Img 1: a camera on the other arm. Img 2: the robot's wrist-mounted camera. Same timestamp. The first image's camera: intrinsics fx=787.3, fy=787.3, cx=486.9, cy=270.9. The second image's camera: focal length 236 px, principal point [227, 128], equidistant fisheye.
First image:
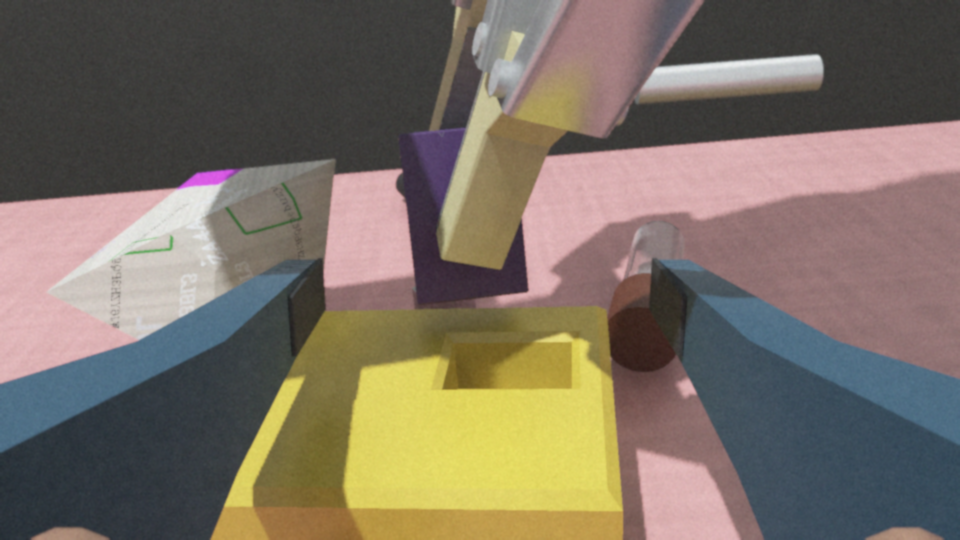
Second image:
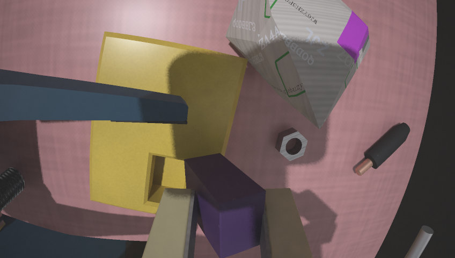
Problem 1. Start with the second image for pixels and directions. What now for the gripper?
Tilt the gripped workpiece's rear end 18 deg left, pivoting on its tip. Twist it 13 deg clockwise, as seen from its rear end. Move the gripped workpiece 13 mm left and 6 mm to the far side. Then push it straight in.
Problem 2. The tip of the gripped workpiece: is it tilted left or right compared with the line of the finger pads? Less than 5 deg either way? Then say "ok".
left
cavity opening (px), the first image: [508, 358]
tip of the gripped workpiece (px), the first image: [470, 293]
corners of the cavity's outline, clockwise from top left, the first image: [452, 336], [571, 334], [571, 384], [440, 384]
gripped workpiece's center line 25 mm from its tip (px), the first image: [455, 151]
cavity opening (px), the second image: [167, 184]
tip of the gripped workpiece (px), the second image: [203, 180]
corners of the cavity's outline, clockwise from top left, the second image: [152, 156], [191, 163], [182, 208], [146, 202]
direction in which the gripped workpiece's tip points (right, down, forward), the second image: [-0.44, -0.26, 0.86]
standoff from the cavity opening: 6 mm
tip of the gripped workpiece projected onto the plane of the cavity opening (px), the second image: [202, 172]
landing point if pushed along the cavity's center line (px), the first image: [473, 322]
